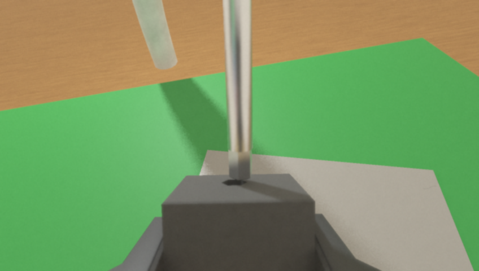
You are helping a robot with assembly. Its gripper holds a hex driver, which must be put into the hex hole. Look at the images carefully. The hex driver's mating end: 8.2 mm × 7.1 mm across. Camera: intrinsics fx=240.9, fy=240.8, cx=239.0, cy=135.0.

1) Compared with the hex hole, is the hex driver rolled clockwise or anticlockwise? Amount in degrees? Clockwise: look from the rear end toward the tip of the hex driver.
19° anticlockwise

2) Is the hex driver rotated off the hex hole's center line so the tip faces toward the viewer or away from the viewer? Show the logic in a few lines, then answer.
If it were straight, the hex driver would be seen about 76° from end-on
It's seen about 65° from end-on
Its rear end leans 76 - 65 = 11° toward the viewer, so its tip points away from the viewer
Final answer: Away
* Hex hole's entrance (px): (234, 182)
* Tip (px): (240, 175)
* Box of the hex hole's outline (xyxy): [222, 179, 246, 185]
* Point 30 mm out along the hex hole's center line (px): (232, 93)
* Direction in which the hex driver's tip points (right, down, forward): [0.02, 0.96, 0.27]
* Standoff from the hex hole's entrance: 2.2 mm
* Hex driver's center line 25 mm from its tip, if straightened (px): (239, 101)
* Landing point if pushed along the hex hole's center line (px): (240, 182)
